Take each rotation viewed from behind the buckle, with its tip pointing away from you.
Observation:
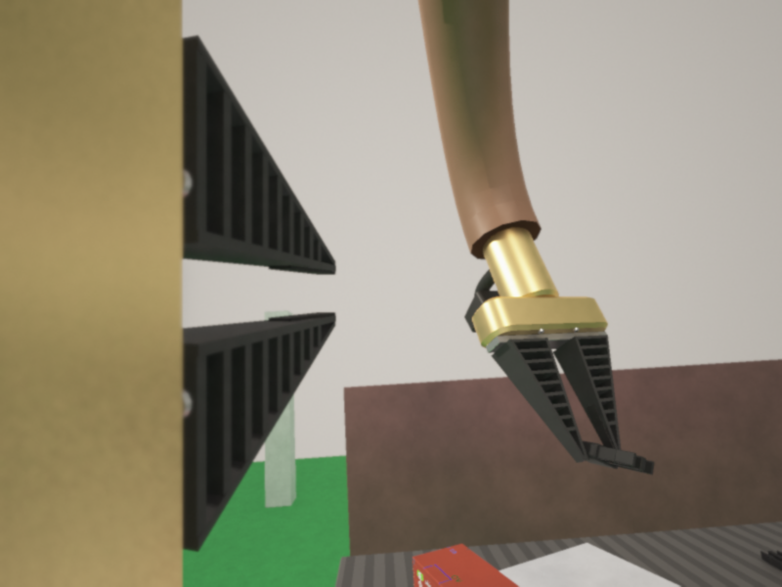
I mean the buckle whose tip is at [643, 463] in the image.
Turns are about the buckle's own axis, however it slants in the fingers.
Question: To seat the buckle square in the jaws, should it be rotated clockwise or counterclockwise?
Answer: clockwise
